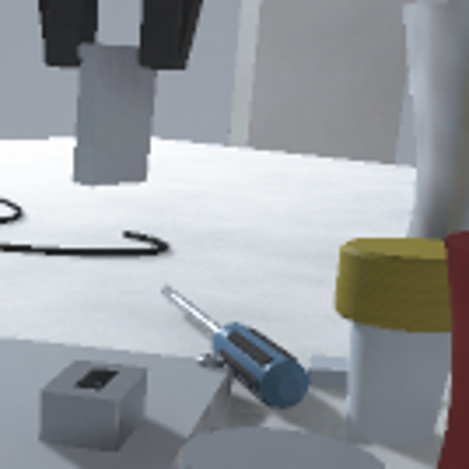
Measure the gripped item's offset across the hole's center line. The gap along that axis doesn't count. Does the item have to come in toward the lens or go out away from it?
out
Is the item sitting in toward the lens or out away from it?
in
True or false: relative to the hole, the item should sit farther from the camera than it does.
True
